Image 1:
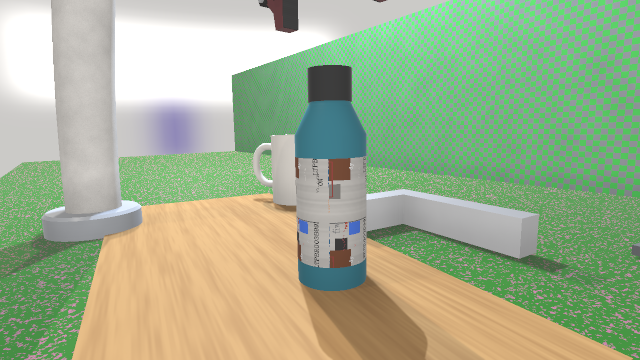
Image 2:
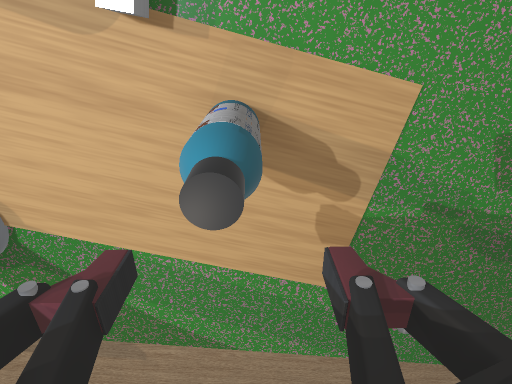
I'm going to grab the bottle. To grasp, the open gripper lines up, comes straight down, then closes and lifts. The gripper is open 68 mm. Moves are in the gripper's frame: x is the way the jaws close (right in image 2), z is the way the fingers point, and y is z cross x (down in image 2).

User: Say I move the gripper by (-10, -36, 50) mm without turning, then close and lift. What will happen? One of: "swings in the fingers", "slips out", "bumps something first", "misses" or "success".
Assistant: misses

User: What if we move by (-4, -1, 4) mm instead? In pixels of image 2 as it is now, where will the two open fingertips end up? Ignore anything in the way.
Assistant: (128, 254) and (311, 251)

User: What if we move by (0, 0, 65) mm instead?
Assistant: (176, 188) and (298, 187)
